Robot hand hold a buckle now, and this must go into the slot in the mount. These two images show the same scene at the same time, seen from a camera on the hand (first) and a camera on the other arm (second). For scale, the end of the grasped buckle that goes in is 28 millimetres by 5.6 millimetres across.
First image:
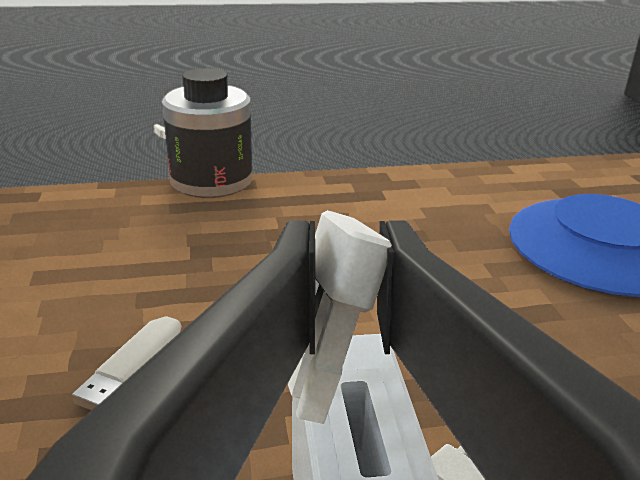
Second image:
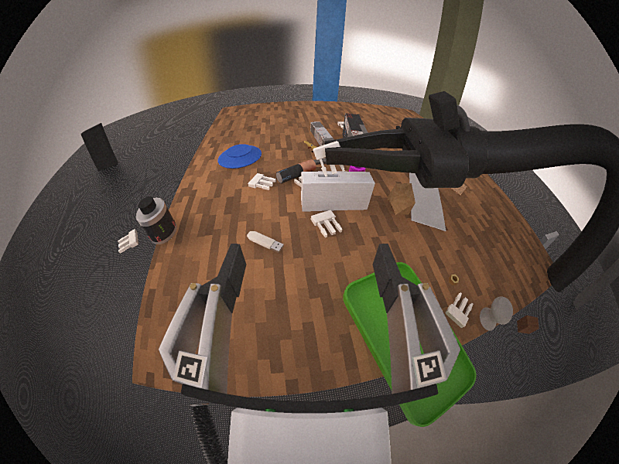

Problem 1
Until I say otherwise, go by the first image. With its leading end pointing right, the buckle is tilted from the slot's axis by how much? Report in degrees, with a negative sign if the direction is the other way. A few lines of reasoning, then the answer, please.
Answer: Leading end at (301, 394)
30 mm back along its center line: (343, 259)
If it were straight, that would be at (303, 275)
The difference has a component of 38.3 px right
At about 5.1 px/mm, that's 38.3 / 5.1 = 7.5 mm
Its tail end leans asin(7.5 / 30) = 14° that way, so its leading end points left
=> -14
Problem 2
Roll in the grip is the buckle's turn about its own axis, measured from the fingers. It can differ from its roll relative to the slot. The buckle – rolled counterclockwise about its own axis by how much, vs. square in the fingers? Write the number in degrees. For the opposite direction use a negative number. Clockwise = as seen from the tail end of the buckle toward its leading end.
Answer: 11
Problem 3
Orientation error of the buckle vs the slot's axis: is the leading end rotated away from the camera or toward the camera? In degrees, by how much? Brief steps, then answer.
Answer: If it were straight, the buckle would be seen about 46° from end-on
It's seen about 70° from end-on
Its tail end leans 70 - 46 = 24° away from the camera, so its leading end points toward the camera
=> Toward, 24 degrees
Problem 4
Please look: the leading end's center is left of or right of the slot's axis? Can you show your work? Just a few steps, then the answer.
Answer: Leading end at (301, 394), slot at (364, 425)
Gap along the axis ≈ 14.3 mm
Pushed straight in, it lands at (300, 443)
Its miss has a component of 62.2 px left
Scale that way ≈ 4.45 px/mm
Offset = 62.2 / 4.45 = 14.0 mm
=> Left
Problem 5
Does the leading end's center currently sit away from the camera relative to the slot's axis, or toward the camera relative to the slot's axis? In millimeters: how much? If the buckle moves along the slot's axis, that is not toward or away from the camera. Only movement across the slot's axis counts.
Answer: Toward, 6.4 mm
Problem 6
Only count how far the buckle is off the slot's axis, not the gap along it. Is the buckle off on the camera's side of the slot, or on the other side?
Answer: the camera's side
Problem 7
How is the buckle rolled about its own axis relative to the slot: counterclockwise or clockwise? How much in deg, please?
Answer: Clockwise, 1 degree
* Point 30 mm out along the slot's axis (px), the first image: (372, 319)
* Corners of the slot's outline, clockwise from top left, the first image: (339, 382), (366, 380), (392, 475), (361, 478)
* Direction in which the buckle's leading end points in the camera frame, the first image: [-0.29, 0.95, 0.12]
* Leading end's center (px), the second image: (334, 173)
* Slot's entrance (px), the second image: (328, 175)
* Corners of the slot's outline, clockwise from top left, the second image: (317, 174), (338, 174), (339, 177), (318, 177)
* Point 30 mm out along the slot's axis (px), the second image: (331, 156)
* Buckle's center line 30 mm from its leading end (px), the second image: (327, 150)
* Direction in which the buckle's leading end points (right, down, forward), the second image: [0.33, 0.80, 0.51]
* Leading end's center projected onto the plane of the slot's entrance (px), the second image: (333, 182)
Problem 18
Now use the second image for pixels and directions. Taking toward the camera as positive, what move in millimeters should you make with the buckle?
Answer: -13.6 mm
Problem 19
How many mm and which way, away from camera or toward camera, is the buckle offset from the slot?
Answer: 13.6 mm toward the camera.
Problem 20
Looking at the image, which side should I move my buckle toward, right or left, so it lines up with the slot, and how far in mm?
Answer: Left, 7.2 mm
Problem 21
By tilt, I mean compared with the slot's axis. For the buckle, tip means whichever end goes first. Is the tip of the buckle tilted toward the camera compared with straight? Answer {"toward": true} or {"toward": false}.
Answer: {"toward": true}
